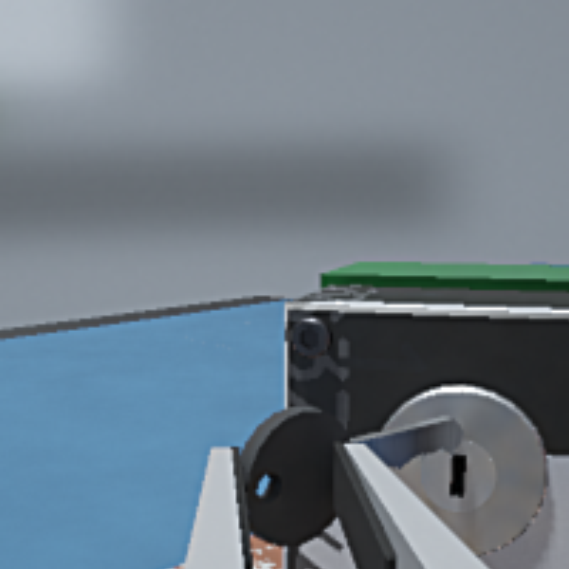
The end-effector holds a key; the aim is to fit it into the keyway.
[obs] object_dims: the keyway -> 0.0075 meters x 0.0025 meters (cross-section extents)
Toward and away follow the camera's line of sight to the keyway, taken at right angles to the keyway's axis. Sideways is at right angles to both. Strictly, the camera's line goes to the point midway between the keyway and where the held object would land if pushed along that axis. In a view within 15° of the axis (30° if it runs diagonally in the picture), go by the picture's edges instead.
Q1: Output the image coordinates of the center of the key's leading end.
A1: (458, 434)
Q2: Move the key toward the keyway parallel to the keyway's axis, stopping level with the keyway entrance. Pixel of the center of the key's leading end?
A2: (459, 433)
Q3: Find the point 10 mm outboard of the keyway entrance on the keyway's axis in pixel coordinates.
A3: (448, 496)
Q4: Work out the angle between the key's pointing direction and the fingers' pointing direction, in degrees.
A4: 55 deg
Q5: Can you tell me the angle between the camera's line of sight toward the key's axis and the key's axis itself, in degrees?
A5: 39 deg
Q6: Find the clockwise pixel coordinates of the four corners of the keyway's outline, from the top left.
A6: (451, 453), (466, 454), (464, 497), (449, 496)
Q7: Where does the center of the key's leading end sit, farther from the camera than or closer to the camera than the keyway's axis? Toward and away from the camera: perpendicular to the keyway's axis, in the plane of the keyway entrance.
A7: Closer
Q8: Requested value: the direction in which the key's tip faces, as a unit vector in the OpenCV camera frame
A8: [0.82, -0.04, 0.57]
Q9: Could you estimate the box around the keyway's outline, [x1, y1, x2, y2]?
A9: [449, 453, 466, 497]
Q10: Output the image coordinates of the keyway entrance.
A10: (458, 475)
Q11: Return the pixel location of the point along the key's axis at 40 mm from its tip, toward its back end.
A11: (268, 484)
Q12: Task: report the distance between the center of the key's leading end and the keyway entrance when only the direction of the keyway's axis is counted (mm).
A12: 0.6 mm
